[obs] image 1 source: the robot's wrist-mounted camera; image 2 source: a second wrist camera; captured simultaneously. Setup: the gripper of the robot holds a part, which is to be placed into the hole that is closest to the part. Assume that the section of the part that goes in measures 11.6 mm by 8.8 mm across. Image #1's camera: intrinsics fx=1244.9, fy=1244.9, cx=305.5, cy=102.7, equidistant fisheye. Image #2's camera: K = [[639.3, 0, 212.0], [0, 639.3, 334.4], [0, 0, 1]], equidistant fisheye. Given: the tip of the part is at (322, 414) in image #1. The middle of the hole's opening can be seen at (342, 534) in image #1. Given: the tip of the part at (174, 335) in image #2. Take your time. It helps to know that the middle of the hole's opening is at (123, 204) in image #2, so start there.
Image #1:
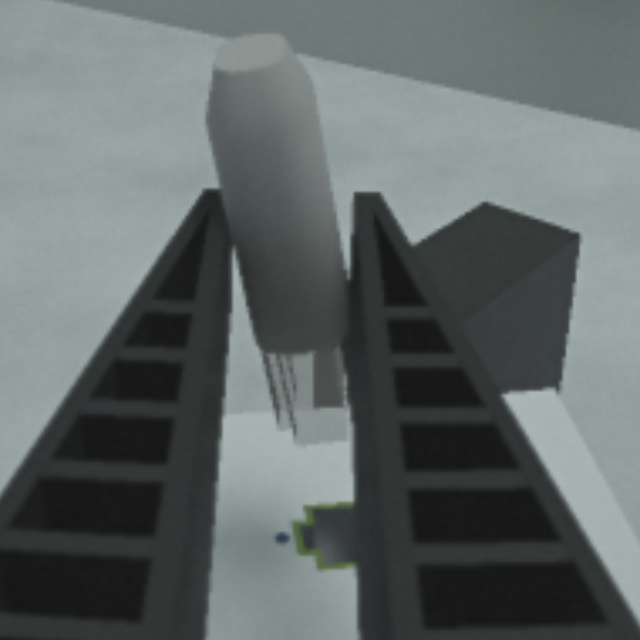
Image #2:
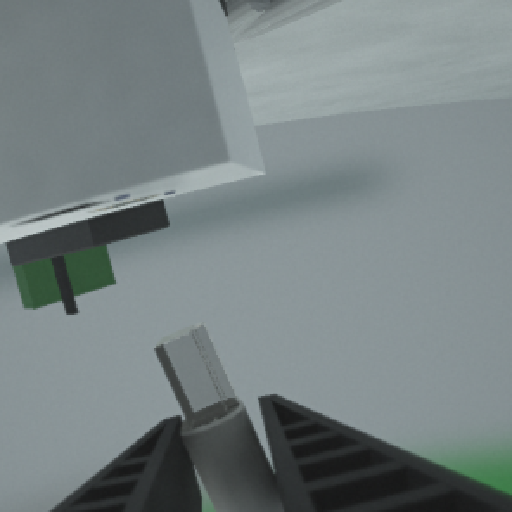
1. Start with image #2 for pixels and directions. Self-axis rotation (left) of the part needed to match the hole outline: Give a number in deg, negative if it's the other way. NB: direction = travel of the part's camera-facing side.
8

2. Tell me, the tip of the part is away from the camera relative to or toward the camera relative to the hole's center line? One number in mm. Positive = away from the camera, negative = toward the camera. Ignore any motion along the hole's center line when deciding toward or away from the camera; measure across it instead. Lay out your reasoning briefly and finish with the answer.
Image #2: tip at (174, 335), hole at (123, 204)
Image #1: tip at (322, 414), hole at (342, 534)
Let g be the gap along the axis, d the offset away from image #2's camera, and s the offset to the right in image #2
s ≈ 3.0 mm
In image #2 it looks 23.6 mm out along the axis: 1.0 g + 0.03 d = 23.6
In image #1 it looks 15.2 mm out along the axis: 0.75 g + 0.66 d + 0.04 s = 15.2
Solving: g = 23.7 mm, d = -4.1 mm
Answer: -4.1

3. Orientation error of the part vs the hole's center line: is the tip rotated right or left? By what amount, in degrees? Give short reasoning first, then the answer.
Tip at (174, 335)
30 mm back along its center line: (243, 488)
If it were straight, that would be at (215, 491)
The difference has a component of 27.4 px right
At about 5.53 px/mm, that's 27.4 / 5.53 = 5.0 mm
Its rear end leans asin(5.0 / 30) = 10° that way, so its tip points left
Answer: Left, 10°

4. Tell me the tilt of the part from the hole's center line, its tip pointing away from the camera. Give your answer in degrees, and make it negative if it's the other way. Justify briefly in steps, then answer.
If it were straight, the part would be seen about 101° from end-on
It's seen about 95° from end-on
Its rear end leans 101 - 95 = 6° toward the camera, so its tip points away from the camera
Answer: 6

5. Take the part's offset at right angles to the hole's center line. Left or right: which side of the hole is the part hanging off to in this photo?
right

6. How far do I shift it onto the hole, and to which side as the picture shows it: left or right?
3.0 mm to the left

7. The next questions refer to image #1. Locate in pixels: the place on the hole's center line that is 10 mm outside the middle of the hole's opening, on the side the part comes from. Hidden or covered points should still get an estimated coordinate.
(345, 479)

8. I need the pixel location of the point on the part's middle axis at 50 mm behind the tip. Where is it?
(251, 56)

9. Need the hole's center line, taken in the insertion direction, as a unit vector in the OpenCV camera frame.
[-0.02, 0.93, 0.37]

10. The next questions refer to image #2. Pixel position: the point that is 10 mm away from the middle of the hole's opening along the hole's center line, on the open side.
(137, 259)

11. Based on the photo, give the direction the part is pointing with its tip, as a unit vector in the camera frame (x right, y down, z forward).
[-0.40, -0.91, -0.10]

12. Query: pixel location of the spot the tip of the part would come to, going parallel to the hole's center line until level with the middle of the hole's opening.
(139, 199)

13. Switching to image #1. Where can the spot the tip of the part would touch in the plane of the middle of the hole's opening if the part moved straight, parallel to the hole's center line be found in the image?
(318, 552)

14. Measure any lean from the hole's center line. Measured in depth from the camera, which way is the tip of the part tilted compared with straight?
Away from the camera
